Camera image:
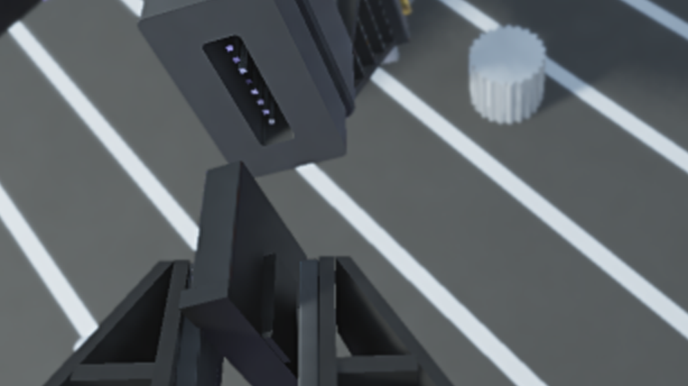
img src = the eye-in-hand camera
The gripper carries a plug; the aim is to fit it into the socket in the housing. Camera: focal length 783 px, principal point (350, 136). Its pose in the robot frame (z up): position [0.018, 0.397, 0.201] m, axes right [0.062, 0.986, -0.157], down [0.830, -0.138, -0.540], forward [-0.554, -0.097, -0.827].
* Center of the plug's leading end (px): (259, 215)
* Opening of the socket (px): (251, 94)
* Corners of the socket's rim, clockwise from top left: (200, 44), (238, 33), (296, 138), (261, 147)
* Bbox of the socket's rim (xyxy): [200, 33, 296, 147]
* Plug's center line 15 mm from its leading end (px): (252, 325)
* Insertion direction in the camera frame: [-0.03, -0.72, 0.69]
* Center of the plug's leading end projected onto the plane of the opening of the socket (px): (266, 108)
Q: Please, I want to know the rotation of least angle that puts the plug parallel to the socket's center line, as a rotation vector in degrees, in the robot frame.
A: [0, 2, 0]
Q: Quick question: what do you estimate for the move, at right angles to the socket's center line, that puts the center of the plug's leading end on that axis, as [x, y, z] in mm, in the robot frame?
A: [-0.5, -1.3, 2.9]
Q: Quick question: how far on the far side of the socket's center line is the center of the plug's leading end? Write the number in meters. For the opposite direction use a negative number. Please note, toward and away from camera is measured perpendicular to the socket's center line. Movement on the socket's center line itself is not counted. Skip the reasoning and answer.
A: 0.0024
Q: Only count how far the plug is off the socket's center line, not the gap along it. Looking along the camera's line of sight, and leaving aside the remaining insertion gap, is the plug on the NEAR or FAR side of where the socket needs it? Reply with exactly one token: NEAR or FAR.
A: FAR
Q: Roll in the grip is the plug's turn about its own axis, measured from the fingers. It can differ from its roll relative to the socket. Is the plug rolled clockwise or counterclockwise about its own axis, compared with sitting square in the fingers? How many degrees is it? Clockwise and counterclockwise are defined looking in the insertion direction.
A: Counterclockwise, 20°
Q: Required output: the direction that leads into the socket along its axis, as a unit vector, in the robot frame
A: [-0.98, 0.00, -0.17]
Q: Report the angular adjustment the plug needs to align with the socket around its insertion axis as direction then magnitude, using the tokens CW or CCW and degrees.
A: CW 2
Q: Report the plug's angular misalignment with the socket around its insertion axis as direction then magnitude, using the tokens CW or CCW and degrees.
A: CCW 2
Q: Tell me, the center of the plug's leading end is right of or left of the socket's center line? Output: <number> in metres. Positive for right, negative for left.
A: 0.0021
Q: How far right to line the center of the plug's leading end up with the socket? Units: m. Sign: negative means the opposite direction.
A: -0.0021
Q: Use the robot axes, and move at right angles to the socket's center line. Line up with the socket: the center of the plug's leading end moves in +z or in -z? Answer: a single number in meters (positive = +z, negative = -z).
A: 0.0029
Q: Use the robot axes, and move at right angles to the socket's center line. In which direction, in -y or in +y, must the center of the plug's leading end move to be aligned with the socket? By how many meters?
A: -y, 0.0013 m
